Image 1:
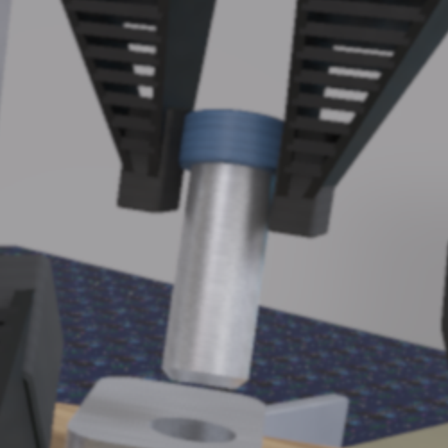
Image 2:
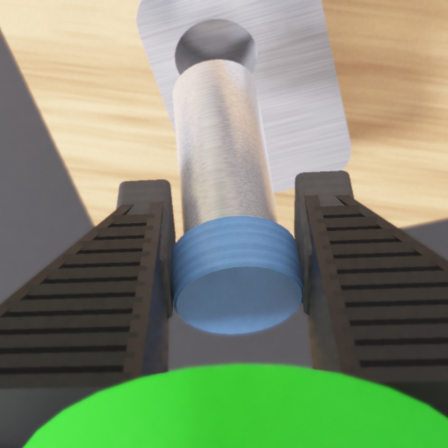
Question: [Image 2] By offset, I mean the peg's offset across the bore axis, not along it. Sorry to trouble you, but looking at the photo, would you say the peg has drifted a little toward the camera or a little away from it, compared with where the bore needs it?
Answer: away
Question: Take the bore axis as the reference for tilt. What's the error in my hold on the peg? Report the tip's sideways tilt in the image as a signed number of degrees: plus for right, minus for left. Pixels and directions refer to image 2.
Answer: -4°
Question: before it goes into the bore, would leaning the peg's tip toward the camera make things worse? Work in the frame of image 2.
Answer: yes
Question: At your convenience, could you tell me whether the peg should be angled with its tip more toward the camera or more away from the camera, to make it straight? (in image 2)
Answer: Away
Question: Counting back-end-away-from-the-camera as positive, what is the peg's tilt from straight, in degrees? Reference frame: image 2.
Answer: 12 degrees
